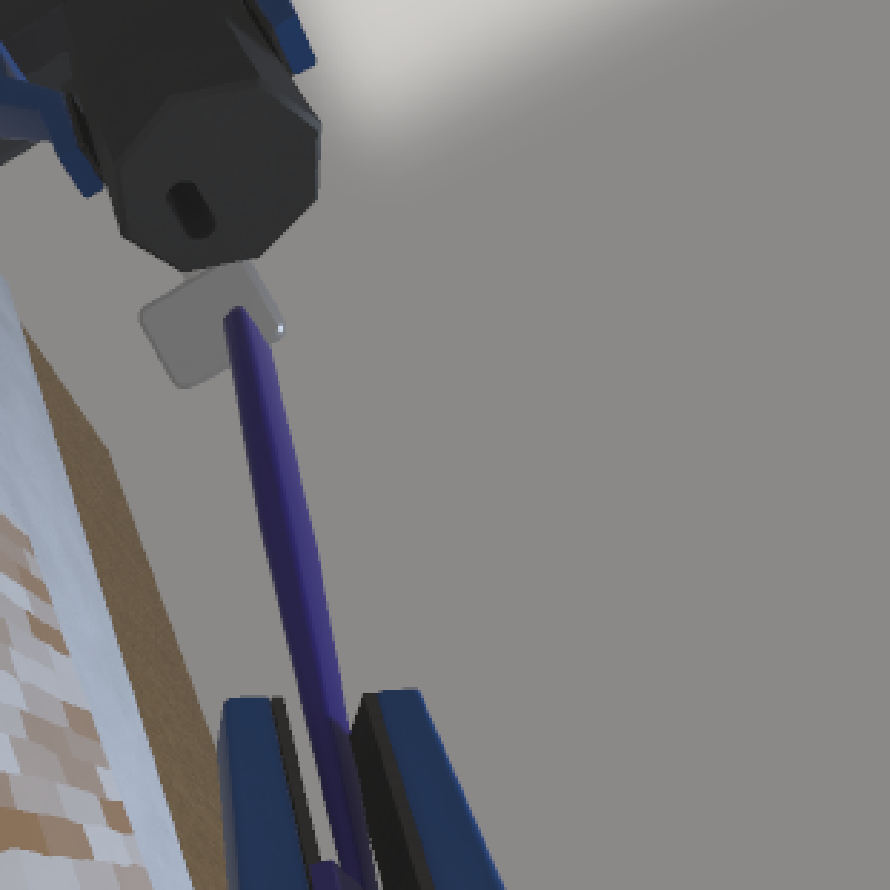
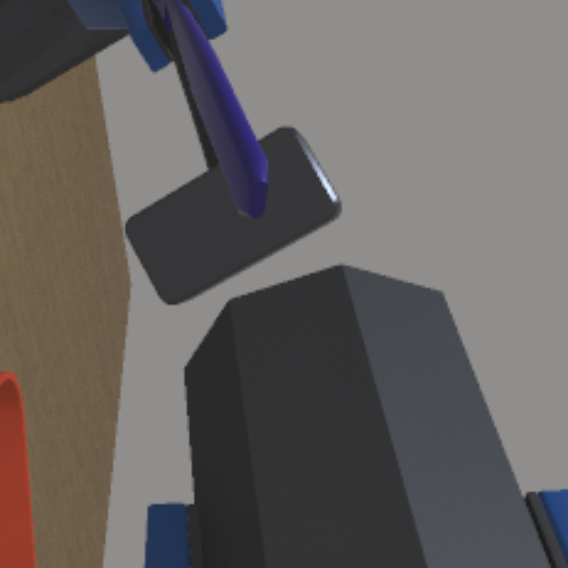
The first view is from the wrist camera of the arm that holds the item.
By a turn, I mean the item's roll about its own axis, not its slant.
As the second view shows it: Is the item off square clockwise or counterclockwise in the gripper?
clockwise
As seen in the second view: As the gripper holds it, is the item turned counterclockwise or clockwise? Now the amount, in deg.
clockwise, 32 degrees
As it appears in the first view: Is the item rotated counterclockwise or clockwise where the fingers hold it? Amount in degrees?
counterclockwise, 32 degrees
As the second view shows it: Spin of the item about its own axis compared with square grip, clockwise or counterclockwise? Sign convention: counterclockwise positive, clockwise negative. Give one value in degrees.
-32
